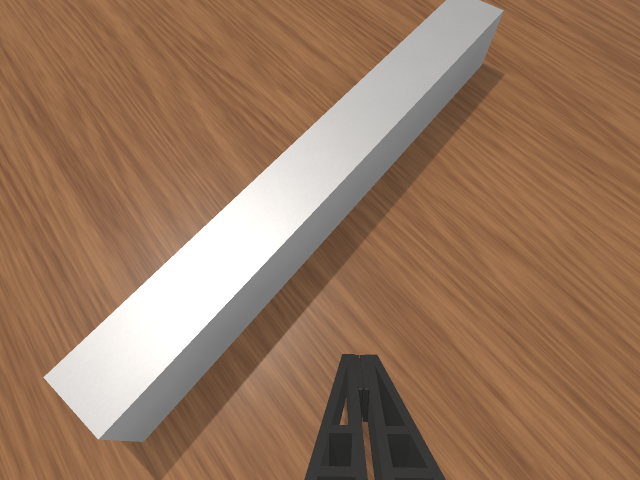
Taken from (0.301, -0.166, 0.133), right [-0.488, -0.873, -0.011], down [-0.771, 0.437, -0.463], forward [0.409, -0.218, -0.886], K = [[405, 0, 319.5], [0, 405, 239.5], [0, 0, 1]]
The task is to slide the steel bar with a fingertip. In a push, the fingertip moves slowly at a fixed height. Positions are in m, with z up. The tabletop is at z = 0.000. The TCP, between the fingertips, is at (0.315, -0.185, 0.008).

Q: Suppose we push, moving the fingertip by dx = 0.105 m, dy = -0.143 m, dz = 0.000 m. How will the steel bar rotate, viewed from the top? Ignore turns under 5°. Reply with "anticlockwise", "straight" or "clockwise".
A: straight
